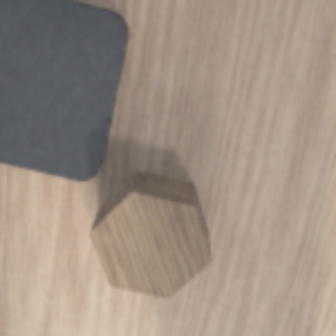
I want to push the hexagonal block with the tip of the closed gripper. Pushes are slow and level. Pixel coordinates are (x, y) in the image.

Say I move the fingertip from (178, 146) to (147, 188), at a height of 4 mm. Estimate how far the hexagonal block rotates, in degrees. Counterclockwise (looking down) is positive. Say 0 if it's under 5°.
17
